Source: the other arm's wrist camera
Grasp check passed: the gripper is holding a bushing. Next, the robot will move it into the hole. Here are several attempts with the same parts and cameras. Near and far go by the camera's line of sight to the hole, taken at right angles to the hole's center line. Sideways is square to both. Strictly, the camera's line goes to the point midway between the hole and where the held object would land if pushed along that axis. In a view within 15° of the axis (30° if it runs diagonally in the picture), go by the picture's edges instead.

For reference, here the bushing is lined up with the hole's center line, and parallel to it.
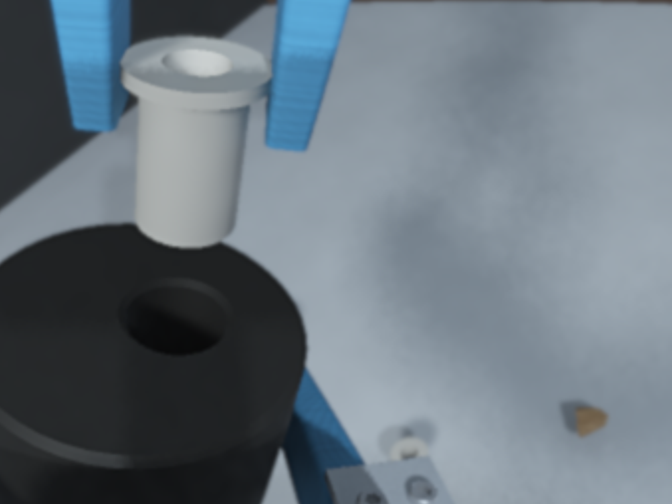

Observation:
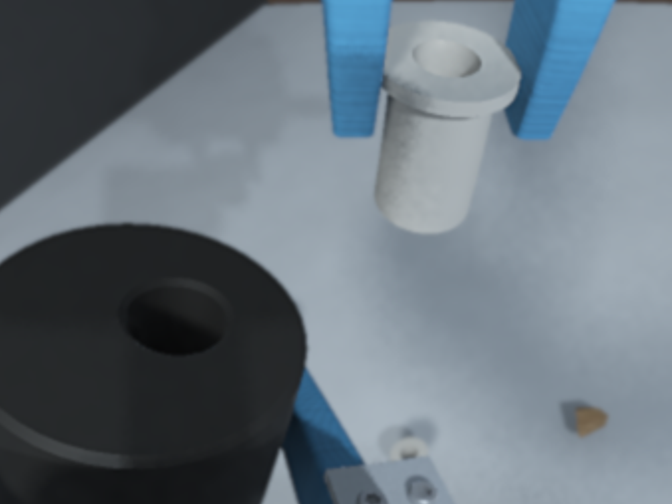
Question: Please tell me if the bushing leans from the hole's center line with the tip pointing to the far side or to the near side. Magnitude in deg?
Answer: 12° to the far side
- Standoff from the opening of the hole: 23 mm
